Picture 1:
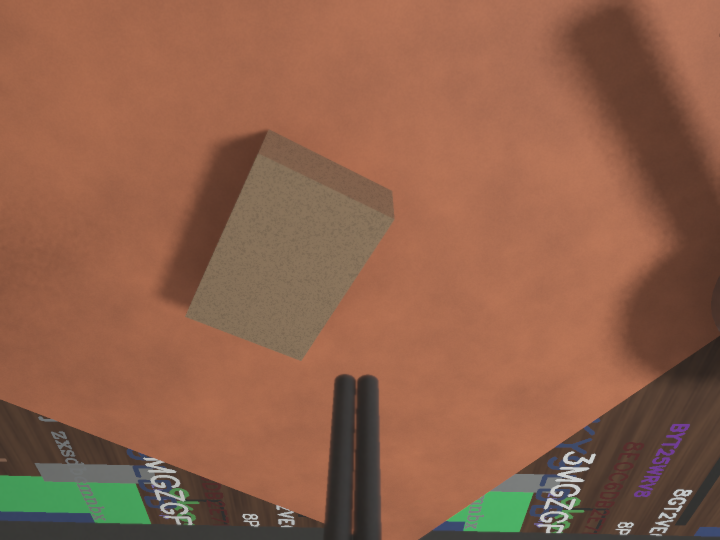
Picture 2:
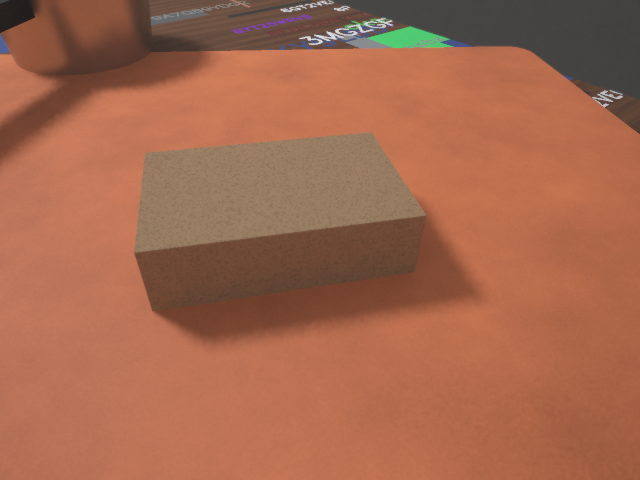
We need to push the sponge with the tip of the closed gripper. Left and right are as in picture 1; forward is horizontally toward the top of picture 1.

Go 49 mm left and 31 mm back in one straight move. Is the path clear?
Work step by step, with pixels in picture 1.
Path of the gripper's tip: (356, 386) to (178, 462)
Height above the table: 147 mm to 147 mm
Nothing is in the way.
Answer: Yes.
